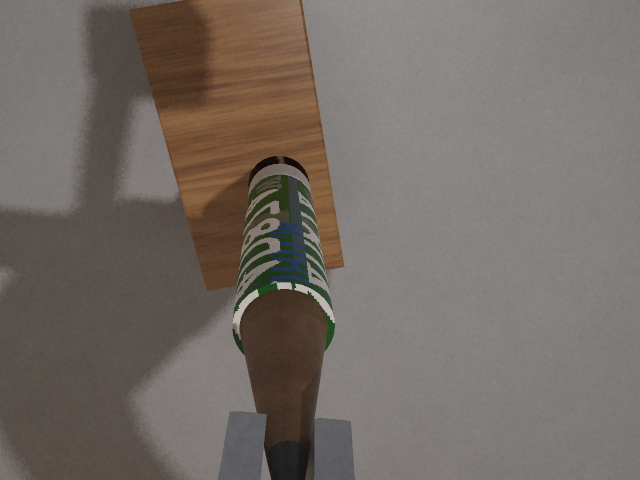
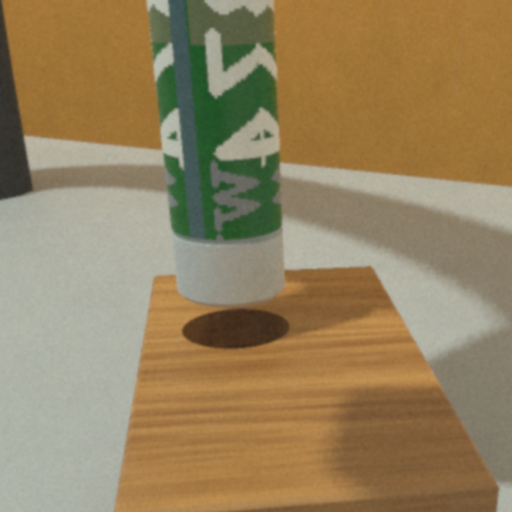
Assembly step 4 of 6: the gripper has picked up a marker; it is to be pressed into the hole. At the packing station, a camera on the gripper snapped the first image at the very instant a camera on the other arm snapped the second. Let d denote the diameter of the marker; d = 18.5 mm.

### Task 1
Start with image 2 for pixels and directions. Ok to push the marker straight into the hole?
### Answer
Yes. It's lined up and straight, so slide it straight in.
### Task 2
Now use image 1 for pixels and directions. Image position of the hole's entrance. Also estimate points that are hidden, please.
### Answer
[278, 185]
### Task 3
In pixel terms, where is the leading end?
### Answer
[279, 192]
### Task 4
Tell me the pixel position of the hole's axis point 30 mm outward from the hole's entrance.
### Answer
[279, 221]
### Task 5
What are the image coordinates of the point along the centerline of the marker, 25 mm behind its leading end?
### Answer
[280, 223]
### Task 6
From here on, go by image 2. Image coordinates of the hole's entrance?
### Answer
[236, 327]
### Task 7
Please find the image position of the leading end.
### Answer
[232, 290]
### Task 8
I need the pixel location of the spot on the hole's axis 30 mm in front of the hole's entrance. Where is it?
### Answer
[223, 153]
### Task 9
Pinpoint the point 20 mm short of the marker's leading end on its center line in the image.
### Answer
[223, 173]
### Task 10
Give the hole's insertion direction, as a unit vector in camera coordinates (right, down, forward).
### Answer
[-0.01, 0.88, 0.48]
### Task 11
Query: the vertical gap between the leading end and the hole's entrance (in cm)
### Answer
0.69
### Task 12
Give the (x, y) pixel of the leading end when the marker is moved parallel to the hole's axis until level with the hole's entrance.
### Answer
[234, 327]
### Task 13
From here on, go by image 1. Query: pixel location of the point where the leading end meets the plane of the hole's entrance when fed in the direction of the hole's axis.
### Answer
[279, 185]
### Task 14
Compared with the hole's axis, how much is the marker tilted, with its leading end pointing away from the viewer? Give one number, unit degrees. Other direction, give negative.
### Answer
0
